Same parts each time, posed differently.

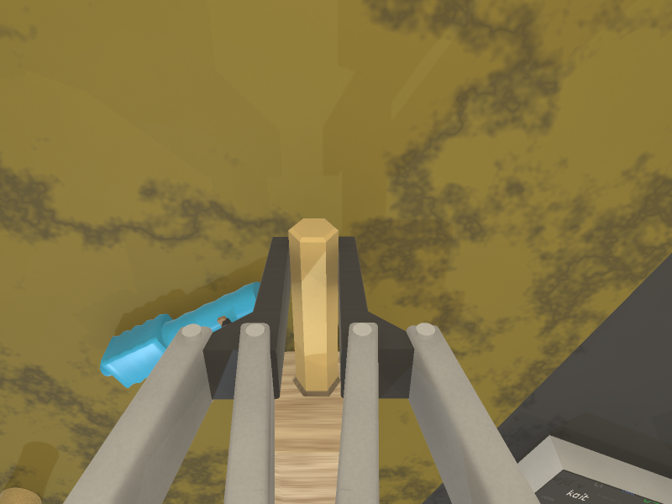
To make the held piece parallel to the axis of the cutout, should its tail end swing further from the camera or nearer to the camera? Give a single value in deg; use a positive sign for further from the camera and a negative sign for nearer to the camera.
0

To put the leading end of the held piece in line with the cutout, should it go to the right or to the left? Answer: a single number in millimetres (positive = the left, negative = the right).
0.0

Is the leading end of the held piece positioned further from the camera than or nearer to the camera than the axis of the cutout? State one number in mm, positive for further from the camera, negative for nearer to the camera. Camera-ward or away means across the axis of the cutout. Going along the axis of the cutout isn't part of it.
0.0

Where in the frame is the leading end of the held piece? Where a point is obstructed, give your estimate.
(316, 379)

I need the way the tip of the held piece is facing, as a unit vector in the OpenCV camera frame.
[0.00, 0.83, 0.56]

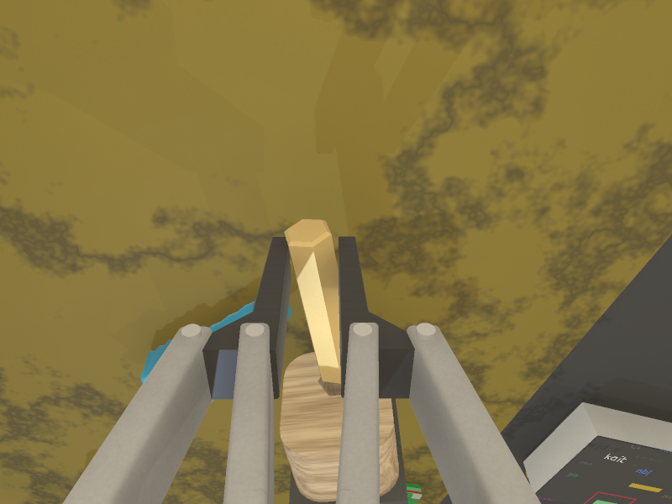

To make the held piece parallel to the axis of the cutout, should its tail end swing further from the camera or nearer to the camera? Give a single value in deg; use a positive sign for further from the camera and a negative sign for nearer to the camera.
1

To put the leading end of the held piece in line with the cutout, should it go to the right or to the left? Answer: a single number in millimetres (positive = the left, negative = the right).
-0.6

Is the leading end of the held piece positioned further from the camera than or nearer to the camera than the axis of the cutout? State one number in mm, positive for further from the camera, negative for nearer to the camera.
-2.3

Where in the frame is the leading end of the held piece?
(337, 370)

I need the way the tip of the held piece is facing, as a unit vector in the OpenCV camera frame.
[0.14, 0.78, 0.61]

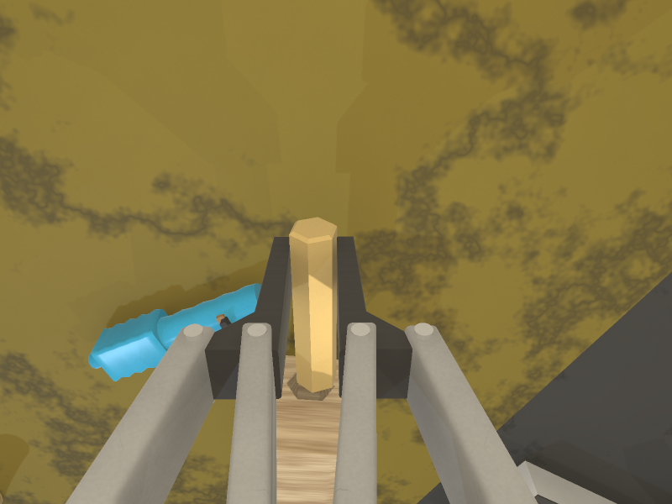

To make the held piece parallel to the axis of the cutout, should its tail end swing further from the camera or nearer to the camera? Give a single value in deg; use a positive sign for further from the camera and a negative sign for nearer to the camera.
3

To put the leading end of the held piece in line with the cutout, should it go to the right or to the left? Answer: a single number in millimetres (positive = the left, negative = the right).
2.1

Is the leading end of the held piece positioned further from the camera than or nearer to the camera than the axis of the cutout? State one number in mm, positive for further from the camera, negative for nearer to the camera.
-0.5

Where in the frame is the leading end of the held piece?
(316, 379)

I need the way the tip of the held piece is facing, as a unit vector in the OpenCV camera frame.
[0.00, 0.83, 0.56]

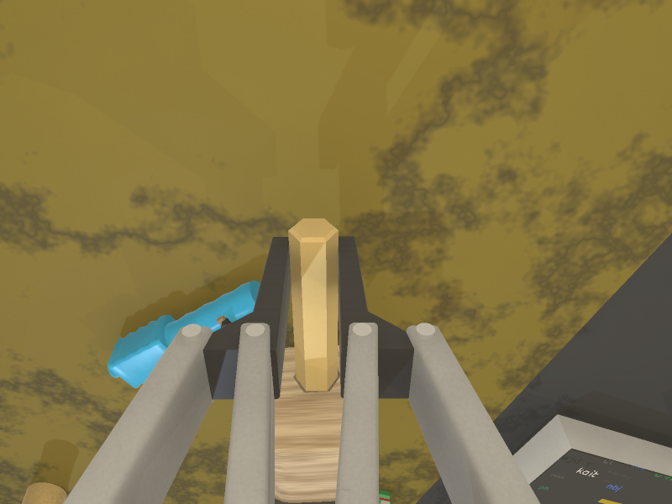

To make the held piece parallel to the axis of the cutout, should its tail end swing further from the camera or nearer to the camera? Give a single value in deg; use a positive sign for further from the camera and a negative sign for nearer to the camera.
-2

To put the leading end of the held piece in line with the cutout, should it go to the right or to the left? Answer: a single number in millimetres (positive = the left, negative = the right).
-0.3

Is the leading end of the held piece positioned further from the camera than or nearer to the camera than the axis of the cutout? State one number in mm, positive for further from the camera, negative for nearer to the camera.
-2.6

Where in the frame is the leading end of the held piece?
(316, 379)

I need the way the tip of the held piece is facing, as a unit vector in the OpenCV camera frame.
[0.00, 0.83, 0.56]

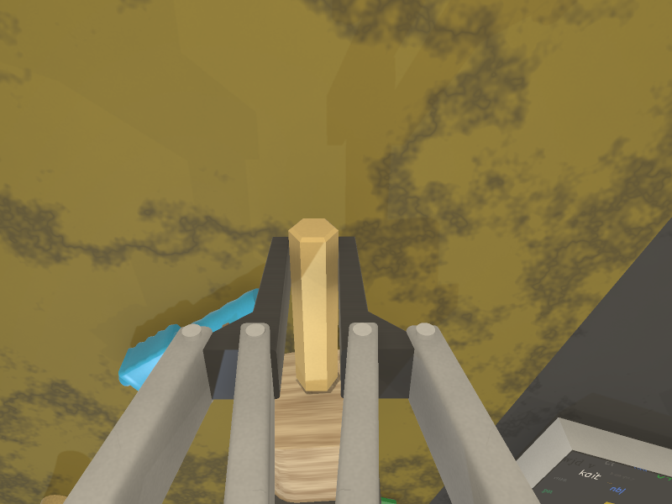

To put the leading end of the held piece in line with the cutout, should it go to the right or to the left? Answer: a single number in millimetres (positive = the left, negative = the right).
-0.9

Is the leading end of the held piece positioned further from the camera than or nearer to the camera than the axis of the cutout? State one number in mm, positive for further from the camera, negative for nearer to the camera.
-7.4

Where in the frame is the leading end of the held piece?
(316, 379)

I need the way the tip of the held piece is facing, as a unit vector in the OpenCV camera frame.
[0.00, 0.83, 0.56]

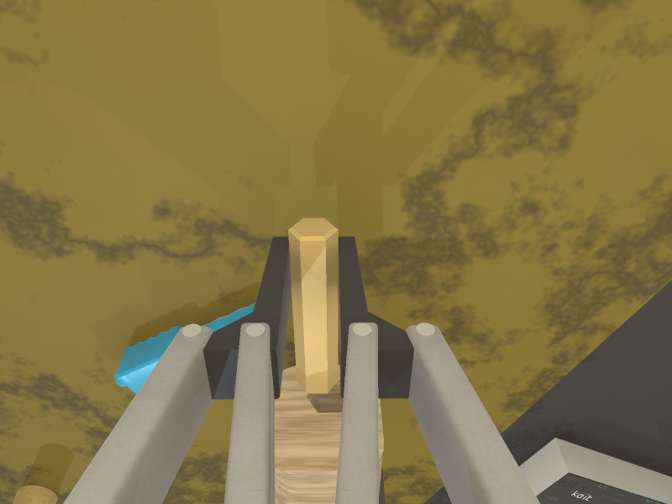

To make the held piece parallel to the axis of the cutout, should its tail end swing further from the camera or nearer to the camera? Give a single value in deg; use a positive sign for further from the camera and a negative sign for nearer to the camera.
-5

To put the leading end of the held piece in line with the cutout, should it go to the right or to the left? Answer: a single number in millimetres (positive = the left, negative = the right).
-4.7

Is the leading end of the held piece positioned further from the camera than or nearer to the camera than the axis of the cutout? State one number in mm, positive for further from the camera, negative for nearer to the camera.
0.3

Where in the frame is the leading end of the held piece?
(317, 381)

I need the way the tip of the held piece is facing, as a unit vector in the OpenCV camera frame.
[0.00, 0.85, 0.53]

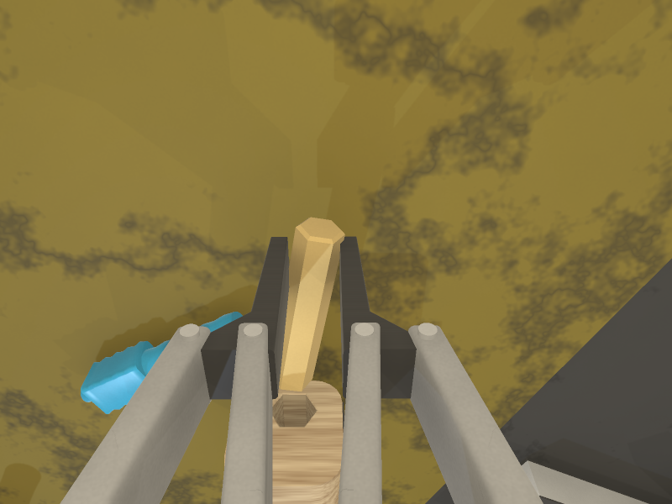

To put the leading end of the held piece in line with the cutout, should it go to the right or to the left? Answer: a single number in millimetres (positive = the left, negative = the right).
-0.1

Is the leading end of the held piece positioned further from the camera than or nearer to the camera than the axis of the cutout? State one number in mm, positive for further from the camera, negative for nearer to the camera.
3.6

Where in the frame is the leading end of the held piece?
(291, 378)

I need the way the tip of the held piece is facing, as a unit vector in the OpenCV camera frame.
[-0.18, 0.82, 0.54]

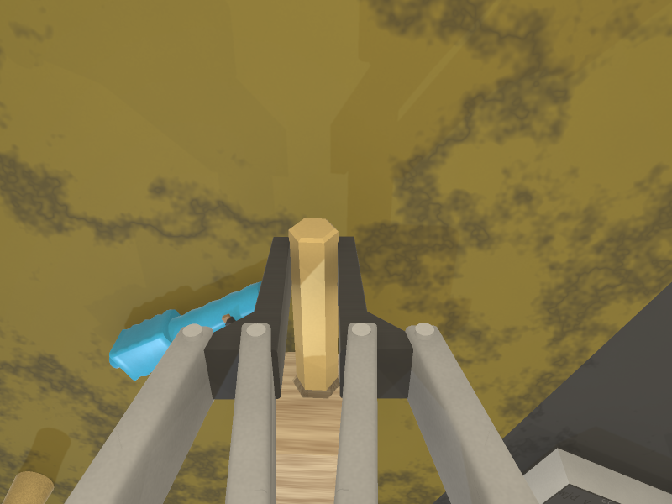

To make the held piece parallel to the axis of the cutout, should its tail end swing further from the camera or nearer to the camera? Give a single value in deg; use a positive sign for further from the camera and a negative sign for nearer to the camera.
0

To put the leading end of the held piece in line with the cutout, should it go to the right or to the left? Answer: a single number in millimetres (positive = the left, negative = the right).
0.0

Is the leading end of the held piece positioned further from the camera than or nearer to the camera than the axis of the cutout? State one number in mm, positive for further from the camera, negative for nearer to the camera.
0.2

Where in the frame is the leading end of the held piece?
(317, 378)

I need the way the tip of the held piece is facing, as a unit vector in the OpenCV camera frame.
[0.00, 0.83, 0.56]
